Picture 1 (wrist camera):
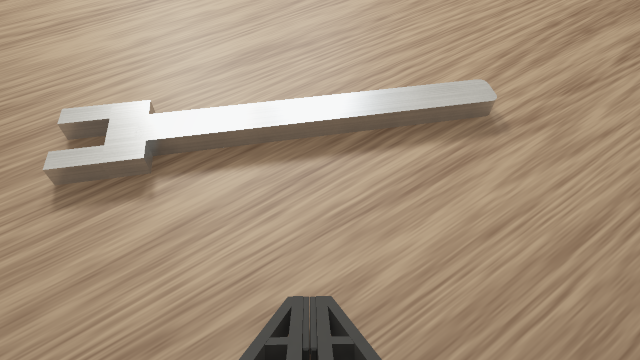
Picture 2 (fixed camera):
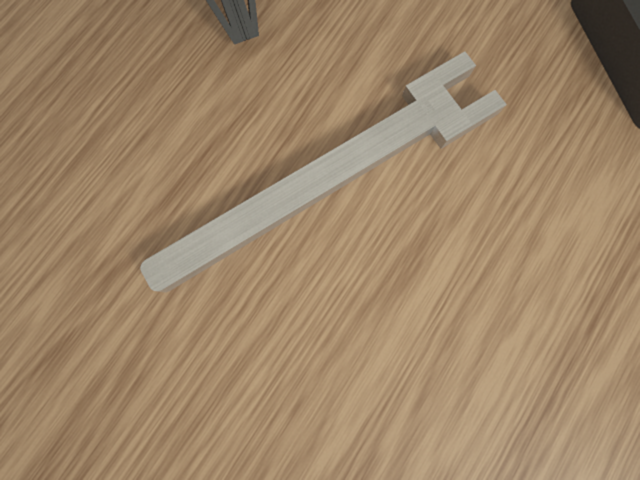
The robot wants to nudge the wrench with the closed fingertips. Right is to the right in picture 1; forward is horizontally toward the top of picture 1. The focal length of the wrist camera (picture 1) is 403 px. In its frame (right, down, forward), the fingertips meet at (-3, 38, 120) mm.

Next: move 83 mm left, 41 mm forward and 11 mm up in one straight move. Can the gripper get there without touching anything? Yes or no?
Yes
